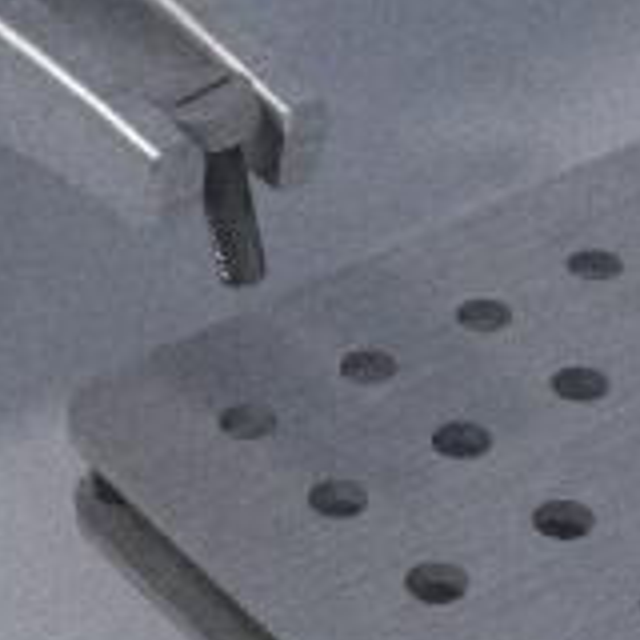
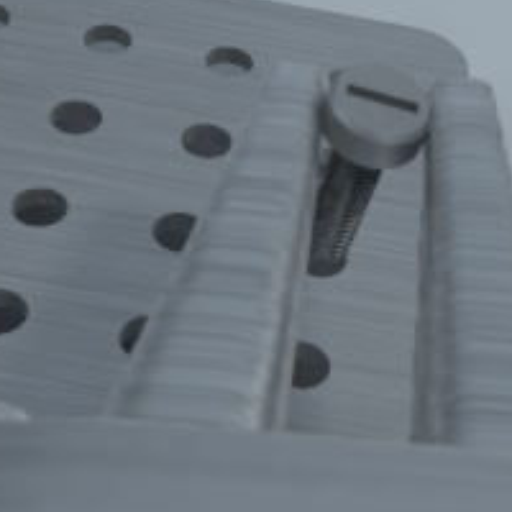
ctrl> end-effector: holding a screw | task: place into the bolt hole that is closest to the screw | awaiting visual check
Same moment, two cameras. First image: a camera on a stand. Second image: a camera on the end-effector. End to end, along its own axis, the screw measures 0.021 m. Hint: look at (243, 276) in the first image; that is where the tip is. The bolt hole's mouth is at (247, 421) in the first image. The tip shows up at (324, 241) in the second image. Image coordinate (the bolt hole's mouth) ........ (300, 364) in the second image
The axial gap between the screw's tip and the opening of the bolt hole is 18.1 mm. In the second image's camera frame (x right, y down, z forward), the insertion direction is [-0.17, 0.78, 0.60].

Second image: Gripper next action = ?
Swing the screw's top 7.1° left and 6.2° away from the camera, pivoting on its tip. Then guide it straight in.
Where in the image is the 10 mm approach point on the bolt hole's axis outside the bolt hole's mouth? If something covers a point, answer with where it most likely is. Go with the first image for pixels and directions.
(245, 343)
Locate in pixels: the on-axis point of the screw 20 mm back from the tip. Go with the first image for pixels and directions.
(205, 98)
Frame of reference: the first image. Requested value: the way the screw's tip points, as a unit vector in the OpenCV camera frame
[0.22, 0.72, 0.65]
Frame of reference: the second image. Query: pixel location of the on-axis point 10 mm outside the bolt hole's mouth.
(313, 298)
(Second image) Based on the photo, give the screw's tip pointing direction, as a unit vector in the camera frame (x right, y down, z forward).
[-0.28, 0.69, 0.67]
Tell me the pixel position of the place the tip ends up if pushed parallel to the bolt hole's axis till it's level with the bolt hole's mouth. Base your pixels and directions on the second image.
(300, 365)
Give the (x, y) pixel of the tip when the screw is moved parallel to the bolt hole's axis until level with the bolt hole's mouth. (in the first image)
(246, 421)
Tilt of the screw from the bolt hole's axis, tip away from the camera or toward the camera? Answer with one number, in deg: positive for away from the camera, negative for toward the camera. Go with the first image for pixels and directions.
-1.2
